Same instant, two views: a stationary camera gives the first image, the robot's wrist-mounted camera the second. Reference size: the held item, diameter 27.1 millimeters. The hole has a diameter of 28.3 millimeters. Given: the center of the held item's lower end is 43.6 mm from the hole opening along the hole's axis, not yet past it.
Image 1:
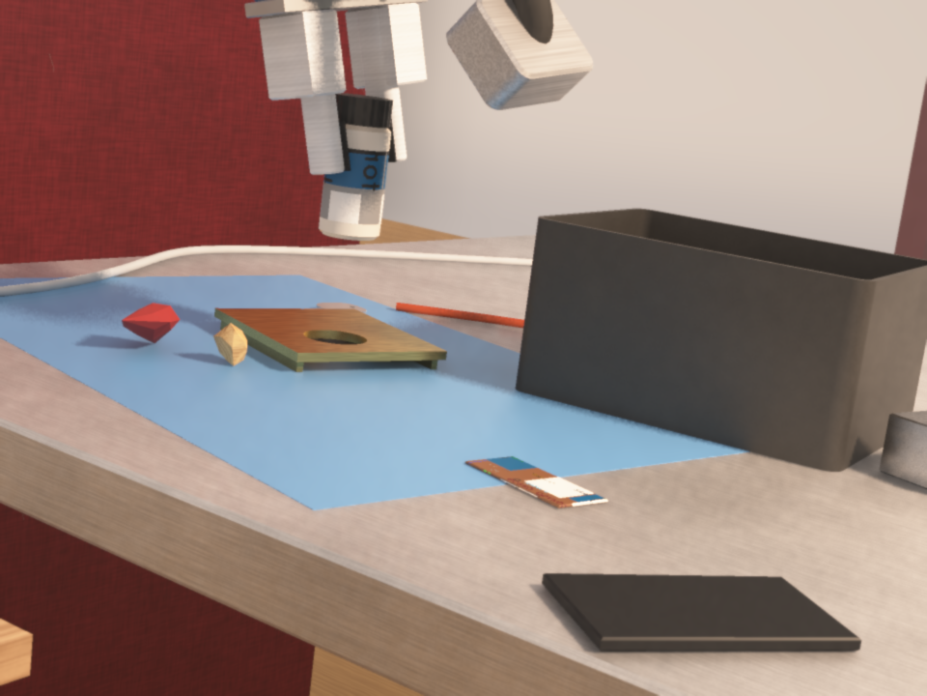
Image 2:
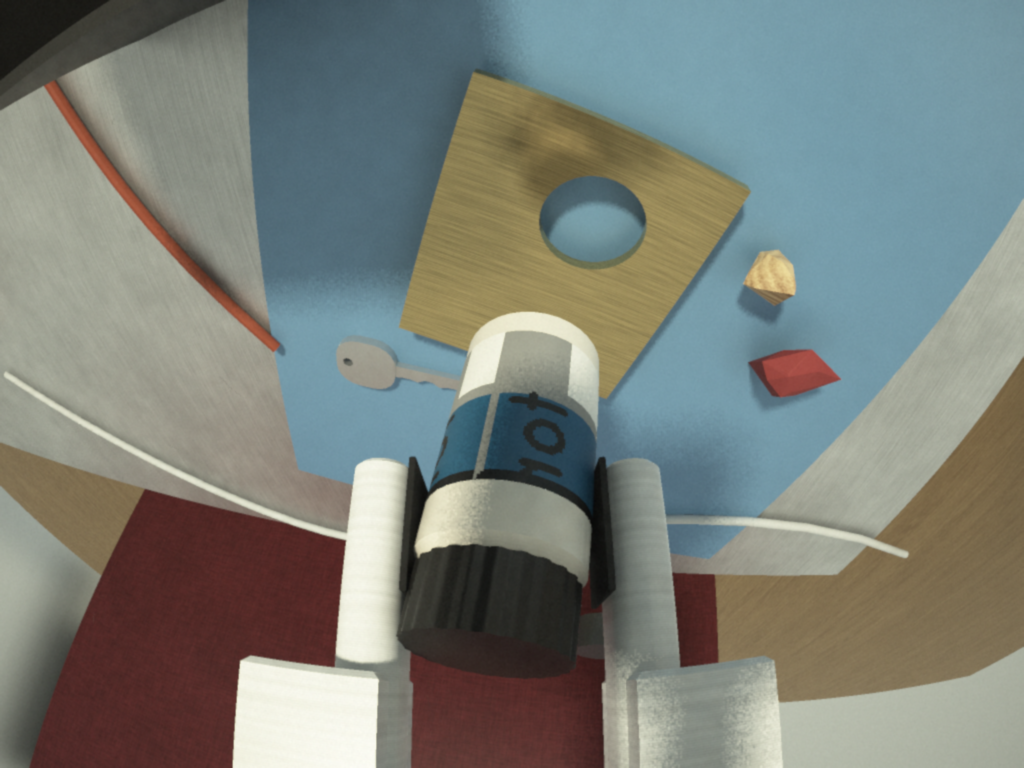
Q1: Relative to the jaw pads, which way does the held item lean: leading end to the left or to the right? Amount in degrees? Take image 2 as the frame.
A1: 8 degrees right

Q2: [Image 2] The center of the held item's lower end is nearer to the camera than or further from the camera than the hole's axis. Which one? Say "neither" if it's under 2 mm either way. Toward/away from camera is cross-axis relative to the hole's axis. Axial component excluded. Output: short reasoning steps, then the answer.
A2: Image 2: leading end at (534, 357), hole at (592, 225)
Image 1: leading end at (348, 235), hole at (335, 337)
Let g be the gap along the axis, d the offset away from image 2's camera, and s the offset to the right in image 2
s ≈ -10.5 mm
In image 2 it looks 27.5 mm out along the axis: 0.48 g + 0.87 d + 0.07 s = 27.5
In image 1 it looks 45.4 mm out along the axis: 0.98 g + 0.14 d - 0.15 s = 45.4
Solving: g = 43.5 mm, d = 8.4 mm
=> further

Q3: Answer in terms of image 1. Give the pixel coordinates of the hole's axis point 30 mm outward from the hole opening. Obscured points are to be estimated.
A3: (342, 270)

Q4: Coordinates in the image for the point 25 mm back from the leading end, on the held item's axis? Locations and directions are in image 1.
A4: (354, 180)

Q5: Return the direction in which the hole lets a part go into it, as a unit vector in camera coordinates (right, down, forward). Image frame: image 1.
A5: [-0.12, 0.97, 0.20]

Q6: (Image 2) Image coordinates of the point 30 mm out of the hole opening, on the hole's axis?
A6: (590, 291)

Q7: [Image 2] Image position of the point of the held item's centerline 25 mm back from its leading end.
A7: (518, 453)

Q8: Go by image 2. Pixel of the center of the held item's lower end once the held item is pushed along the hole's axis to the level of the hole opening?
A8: (550, 247)

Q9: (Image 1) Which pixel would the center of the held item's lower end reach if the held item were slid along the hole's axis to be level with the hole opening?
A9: (338, 331)

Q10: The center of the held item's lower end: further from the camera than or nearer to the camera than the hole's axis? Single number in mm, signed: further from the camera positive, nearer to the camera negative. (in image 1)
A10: 13.4

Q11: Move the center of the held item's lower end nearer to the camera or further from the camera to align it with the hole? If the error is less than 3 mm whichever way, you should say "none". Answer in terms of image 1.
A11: nearer
